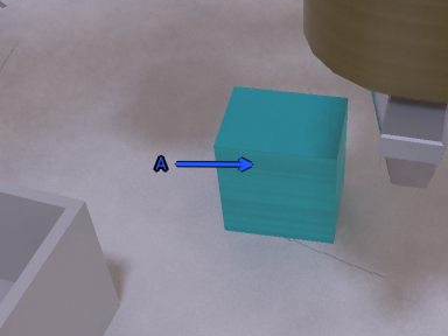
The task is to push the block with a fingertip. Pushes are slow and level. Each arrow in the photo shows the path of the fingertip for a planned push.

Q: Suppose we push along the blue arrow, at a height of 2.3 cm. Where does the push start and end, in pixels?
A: From [177, 164] to [250, 164]

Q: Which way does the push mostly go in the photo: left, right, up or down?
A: right

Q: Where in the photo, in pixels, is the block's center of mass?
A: [284, 166]

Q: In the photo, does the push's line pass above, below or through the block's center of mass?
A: Through it

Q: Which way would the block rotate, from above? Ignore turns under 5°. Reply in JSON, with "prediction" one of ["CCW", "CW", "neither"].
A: {"prediction": "neither"}
